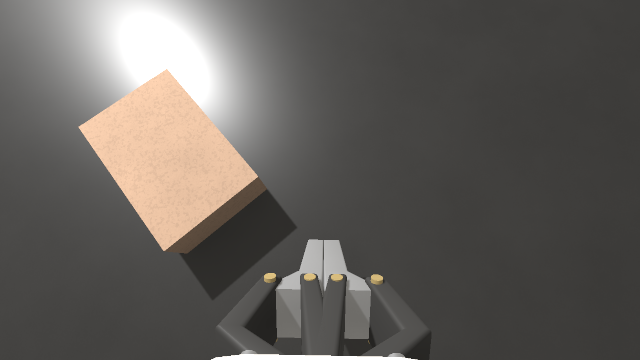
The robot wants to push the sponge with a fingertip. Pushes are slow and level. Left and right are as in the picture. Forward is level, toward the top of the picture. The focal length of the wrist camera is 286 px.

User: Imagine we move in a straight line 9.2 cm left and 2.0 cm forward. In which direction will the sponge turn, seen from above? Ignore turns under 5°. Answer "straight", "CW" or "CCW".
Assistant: CW

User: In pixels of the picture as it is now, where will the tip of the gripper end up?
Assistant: (156, 220)

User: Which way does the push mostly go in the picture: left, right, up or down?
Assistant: left
